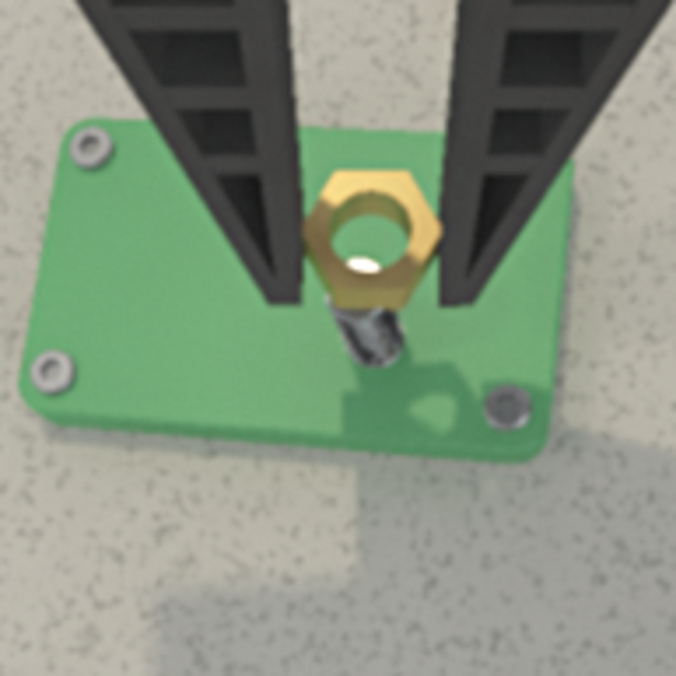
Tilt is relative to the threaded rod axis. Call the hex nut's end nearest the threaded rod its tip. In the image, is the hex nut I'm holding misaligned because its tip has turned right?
No

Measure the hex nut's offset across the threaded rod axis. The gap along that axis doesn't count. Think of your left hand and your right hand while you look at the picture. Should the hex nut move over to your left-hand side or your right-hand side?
It should move over to the left-hand side.

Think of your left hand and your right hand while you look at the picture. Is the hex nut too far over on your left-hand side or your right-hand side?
It's too far over on the right-hand side.

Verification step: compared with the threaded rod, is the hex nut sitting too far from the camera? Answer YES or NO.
NO

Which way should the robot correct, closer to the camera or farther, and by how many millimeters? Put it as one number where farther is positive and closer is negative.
+1 mm

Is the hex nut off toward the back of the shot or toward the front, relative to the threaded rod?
Toward the front
